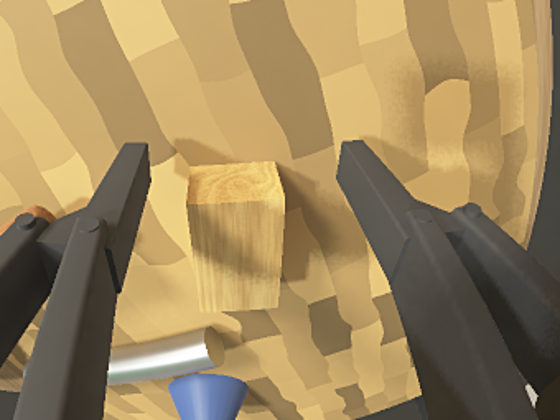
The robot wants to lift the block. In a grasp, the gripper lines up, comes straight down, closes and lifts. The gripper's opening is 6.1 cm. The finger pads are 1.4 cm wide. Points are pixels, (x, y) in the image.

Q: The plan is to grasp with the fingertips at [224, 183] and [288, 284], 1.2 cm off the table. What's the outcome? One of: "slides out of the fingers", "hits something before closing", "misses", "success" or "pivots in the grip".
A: hits something before closing
